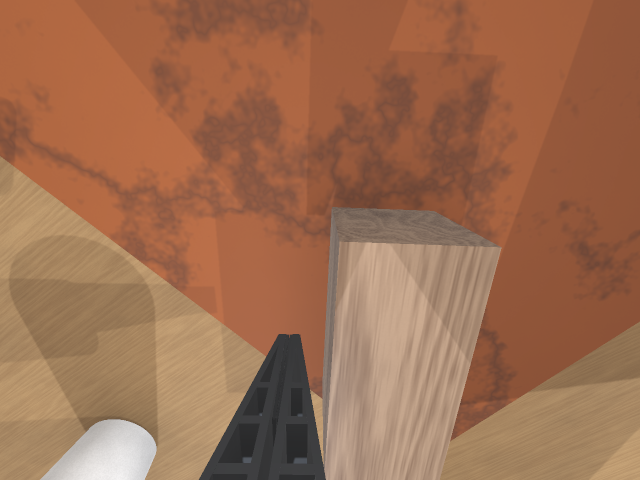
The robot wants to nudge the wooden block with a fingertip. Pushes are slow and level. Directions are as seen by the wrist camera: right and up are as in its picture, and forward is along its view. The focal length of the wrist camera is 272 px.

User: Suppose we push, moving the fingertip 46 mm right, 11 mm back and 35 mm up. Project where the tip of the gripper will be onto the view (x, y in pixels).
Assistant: [414, 266]

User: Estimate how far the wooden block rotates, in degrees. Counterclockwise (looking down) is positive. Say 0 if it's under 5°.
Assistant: -27

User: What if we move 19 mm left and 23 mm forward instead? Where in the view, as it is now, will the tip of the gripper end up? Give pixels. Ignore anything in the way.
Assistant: [255, 331]

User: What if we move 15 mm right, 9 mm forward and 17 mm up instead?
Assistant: [327, 302]

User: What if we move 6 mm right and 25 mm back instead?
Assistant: [298, 384]

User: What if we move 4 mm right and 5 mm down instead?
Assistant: [298, 362]

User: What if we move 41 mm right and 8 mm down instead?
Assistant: [391, 370]

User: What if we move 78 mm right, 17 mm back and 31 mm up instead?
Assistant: [515, 279]

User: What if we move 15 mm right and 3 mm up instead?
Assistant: [326, 344]

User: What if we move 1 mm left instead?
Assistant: [286, 350]
